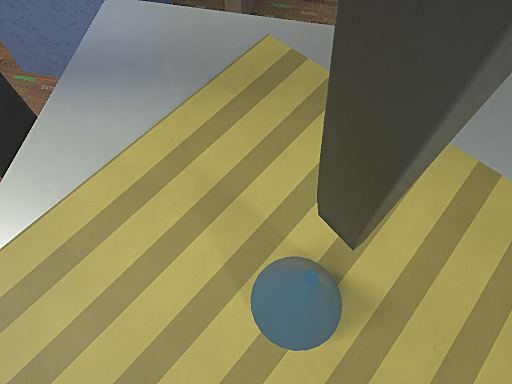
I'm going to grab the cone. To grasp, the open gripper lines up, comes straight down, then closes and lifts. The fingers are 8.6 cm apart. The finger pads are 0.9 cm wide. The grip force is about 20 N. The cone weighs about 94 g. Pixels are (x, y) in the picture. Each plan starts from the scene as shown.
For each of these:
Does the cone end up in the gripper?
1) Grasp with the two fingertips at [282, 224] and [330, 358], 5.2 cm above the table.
Yes.
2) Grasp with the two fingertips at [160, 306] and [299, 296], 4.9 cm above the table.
No.
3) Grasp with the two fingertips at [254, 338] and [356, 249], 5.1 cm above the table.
Yes.
